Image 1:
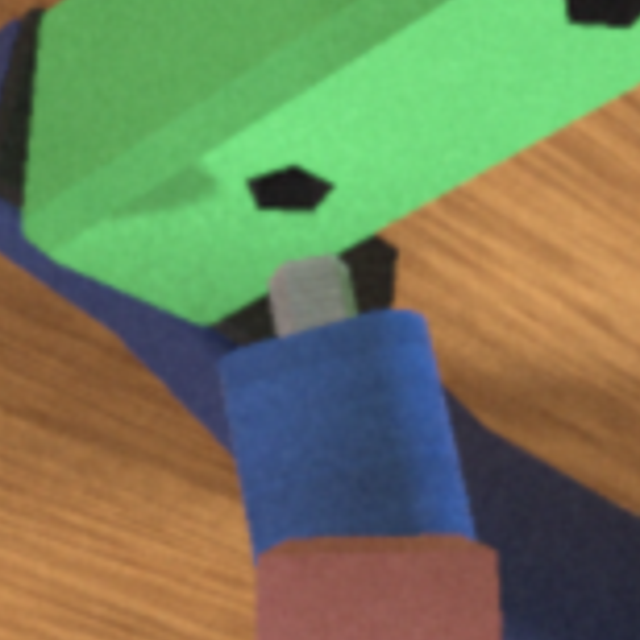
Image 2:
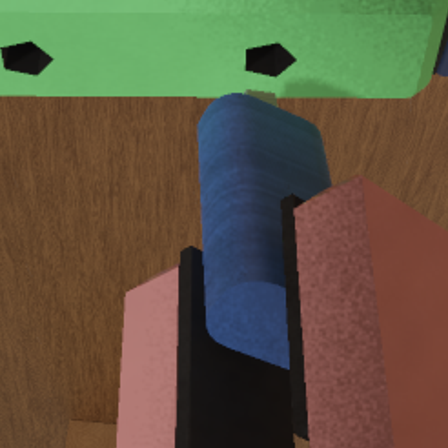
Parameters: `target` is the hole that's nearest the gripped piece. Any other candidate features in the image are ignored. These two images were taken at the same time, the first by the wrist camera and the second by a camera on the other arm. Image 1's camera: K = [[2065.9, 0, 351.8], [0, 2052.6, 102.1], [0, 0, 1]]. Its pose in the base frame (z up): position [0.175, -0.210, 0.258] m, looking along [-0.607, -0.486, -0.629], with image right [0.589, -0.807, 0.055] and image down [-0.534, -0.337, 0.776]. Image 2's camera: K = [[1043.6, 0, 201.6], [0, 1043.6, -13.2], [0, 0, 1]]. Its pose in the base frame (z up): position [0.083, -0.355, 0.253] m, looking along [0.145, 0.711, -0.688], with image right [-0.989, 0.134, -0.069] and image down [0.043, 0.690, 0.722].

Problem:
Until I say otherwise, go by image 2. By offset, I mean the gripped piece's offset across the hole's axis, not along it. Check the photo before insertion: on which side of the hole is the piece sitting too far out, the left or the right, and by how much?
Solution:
The left, 1 mm
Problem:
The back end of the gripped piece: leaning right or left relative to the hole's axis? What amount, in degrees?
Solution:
3° right
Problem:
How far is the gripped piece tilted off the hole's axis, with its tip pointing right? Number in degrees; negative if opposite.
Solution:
-3
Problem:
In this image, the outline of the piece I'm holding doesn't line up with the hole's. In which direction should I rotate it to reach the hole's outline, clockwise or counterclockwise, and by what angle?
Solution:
Counterclockwise, 29°.
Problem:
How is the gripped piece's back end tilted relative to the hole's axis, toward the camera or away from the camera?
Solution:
toward
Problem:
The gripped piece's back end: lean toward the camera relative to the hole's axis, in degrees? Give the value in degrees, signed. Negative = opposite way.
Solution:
+17
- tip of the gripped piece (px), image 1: [307, 268]
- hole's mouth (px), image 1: [289, 190]
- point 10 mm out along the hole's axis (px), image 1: [288, 331]
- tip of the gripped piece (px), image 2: [256, 106]
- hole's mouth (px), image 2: [268, 60]
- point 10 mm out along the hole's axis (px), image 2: [272, 137]
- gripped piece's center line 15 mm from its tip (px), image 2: [269, 206]
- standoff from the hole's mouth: 6 mm
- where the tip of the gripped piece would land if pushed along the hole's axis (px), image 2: [254, 59]
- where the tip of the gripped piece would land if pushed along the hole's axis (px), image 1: [306, 181]
